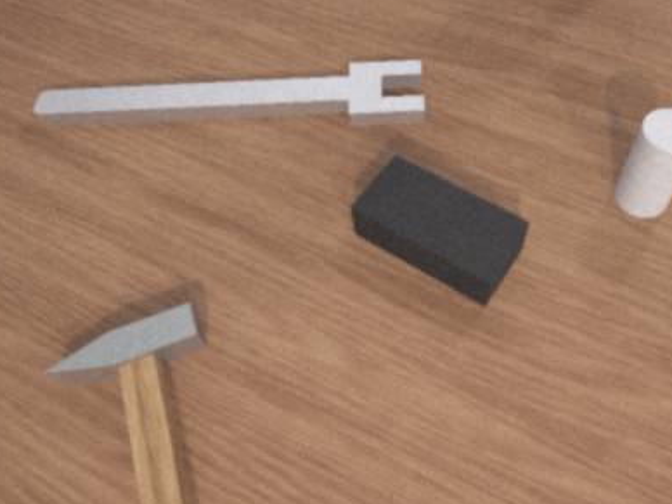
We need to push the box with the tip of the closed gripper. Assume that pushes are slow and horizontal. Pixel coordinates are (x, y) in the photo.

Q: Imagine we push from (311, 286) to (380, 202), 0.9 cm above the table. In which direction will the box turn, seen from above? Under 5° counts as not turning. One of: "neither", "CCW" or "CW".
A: CW
